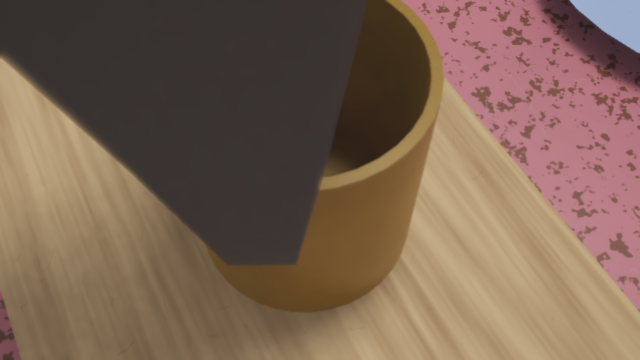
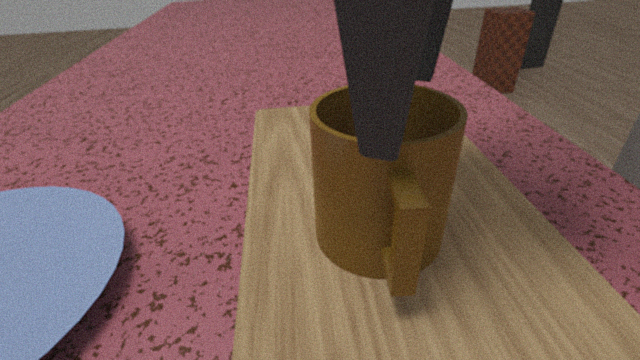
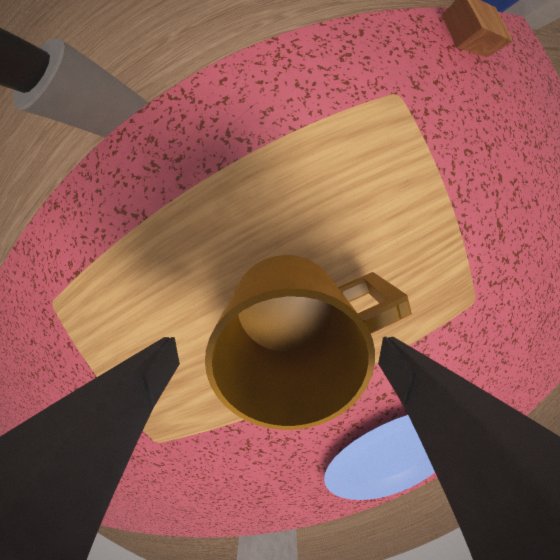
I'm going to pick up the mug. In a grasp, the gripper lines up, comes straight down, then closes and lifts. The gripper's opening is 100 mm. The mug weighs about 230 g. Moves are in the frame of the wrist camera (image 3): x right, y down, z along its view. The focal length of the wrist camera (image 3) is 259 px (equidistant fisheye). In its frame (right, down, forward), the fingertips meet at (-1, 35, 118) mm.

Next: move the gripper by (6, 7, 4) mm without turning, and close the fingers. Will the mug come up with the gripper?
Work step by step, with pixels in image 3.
Open fingertips: (193, 361) and (387, 359)
Their height above the table: 83 mm
Way in: clear.
The fingers overlap it by 5 mm from their tips.
Width at the pads: 82 mm
Once gripped, the pads press on it head-on.
Weight: about 230 g
Center of mass: (296, 323), 9 mm horizontally from the middle of where it's gripped
The pads can hold that.
Answer: Yes

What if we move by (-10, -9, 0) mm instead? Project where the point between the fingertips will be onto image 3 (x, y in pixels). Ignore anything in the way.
(257, 334)

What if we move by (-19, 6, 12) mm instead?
(243, 357)

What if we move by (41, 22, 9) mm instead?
(355, 386)

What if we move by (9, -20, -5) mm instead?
(299, 313)
